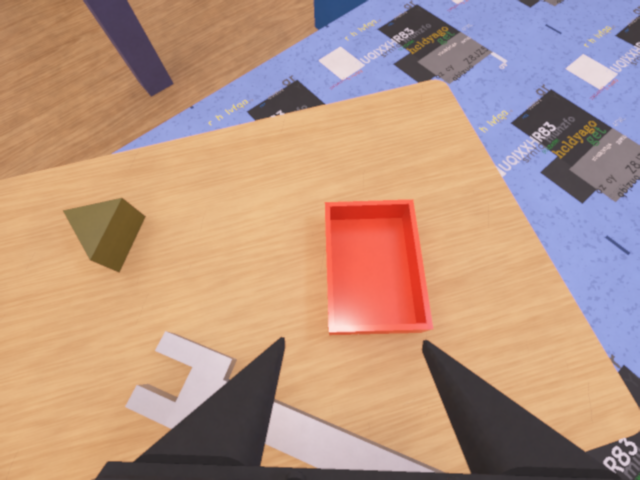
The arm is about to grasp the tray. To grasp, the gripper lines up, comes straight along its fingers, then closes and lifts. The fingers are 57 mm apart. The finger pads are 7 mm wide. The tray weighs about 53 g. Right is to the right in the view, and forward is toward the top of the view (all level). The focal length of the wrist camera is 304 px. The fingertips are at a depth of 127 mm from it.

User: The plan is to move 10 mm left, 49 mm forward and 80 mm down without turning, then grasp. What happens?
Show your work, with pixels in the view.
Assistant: Open fingertips: (289, 277) and (368, 278)
Their height above the table: 38 mm
Way in: clear.
Between the pads: nothing. They close 8 mm short of it.
Answer: The fingers miss it, and close on air.

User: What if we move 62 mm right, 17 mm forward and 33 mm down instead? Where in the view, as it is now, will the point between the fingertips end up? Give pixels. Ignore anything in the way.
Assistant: (462, 312)

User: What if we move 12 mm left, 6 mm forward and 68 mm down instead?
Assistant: (326, 340)

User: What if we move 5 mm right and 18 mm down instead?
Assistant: (360, 345)

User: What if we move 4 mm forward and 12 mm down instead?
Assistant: (350, 336)

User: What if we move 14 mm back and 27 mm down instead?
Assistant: (350, 377)

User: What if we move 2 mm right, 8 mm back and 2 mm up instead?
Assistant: (358, 363)

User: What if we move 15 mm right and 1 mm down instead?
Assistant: (388, 343)
